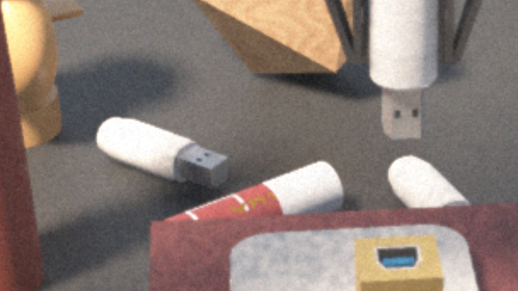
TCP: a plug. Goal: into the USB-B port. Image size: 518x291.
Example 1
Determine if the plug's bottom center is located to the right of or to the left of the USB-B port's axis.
Right
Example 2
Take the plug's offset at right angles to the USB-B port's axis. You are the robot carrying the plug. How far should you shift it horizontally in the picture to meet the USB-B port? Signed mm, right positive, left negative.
-1 mm
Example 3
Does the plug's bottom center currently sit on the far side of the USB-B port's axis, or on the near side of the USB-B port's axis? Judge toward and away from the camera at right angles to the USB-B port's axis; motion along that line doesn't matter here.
Far side
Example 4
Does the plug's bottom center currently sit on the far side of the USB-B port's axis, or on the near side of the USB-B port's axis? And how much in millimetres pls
2 mm to the far side
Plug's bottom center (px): [404, 130]
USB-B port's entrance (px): [398, 257]
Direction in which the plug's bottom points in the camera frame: [-0.03, 0.83, 0.55]
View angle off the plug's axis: 60°
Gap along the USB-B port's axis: 29 mm
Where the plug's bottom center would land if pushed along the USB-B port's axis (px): [404, 252]
